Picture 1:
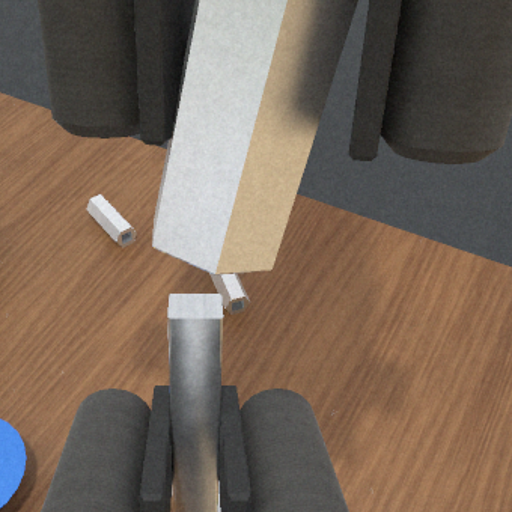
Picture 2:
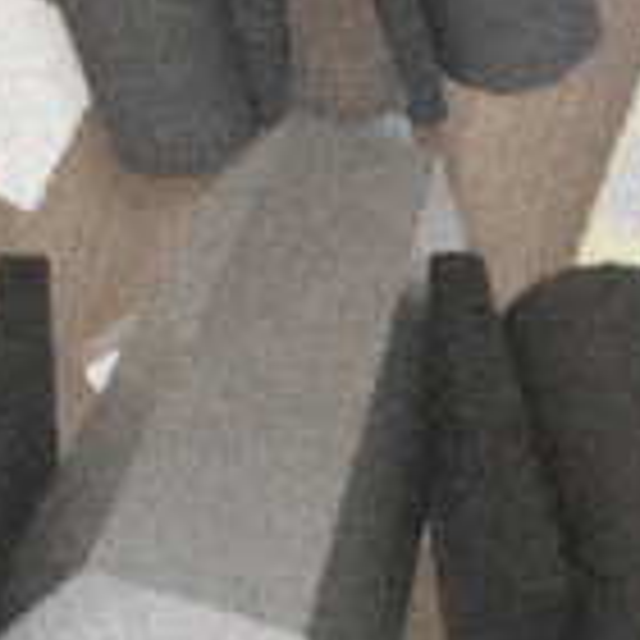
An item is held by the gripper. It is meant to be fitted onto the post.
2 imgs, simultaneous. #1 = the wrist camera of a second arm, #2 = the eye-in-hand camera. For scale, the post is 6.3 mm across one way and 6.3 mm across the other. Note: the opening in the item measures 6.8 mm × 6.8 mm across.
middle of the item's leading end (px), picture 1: [210, 246]
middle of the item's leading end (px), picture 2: [337, 237]
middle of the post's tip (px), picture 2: [361, 175]
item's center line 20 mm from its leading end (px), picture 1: [260, 46]
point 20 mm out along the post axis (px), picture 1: [195, 124]
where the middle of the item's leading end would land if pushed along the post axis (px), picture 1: [209, 306]
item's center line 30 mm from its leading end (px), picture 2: [205, 607]
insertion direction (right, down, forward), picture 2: [-0.01, -0.42, 0.91]
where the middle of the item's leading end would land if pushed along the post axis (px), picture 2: [330, 177]
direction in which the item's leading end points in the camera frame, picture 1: [-0.23, 0.80, 0.56]
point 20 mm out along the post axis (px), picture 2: [388, 355]
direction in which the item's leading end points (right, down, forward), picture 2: [0.20, -0.44, 0.87]
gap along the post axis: 7.5 mm
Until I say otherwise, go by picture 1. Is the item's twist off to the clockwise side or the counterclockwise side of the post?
counterclockwise
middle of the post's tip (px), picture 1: [195, 305]
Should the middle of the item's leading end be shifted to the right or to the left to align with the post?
left
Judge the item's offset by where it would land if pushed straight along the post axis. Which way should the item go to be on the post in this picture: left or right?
left
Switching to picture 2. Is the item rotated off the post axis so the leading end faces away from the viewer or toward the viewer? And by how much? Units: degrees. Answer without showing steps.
0°
